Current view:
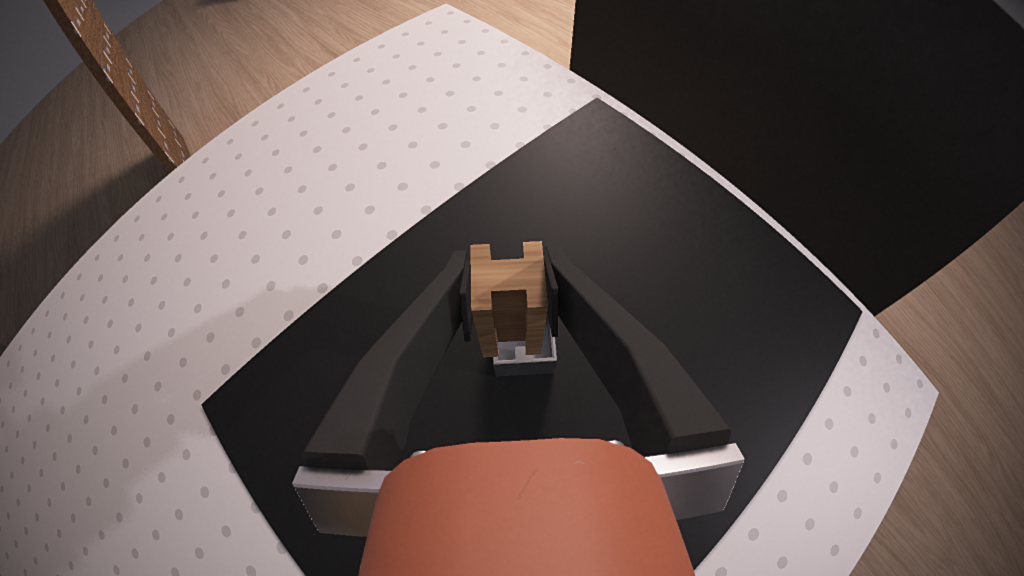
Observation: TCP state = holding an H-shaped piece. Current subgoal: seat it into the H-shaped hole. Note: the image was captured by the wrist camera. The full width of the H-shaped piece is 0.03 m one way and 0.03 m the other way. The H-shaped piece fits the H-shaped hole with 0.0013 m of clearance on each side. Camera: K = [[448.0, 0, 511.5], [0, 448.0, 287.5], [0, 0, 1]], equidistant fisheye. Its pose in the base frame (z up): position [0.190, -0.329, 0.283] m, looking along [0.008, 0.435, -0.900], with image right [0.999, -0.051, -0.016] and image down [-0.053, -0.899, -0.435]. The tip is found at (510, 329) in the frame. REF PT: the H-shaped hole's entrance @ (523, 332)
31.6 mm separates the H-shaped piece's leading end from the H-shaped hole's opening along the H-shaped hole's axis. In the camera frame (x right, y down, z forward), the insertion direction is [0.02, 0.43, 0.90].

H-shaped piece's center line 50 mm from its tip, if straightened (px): (508, 288)
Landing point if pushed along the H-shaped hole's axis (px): (511, 347)
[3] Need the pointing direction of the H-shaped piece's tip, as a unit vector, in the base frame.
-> [0.00, 0.00, -1.00]
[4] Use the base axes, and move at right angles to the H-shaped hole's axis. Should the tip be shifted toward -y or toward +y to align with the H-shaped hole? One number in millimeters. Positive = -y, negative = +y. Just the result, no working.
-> -9.0
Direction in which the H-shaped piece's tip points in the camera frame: [0.02, 0.43, 0.90]
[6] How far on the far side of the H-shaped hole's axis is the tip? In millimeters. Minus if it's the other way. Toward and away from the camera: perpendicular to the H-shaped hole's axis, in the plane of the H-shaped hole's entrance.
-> -9.3
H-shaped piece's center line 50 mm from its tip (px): (508, 288)
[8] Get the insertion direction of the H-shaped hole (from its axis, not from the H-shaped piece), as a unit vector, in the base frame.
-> [0.00, 0.00, -1.00]
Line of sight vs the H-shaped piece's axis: 21°
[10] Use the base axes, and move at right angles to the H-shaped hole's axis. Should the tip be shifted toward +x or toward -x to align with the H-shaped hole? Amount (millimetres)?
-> +x, 7.6 mm
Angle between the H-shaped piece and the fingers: 50°
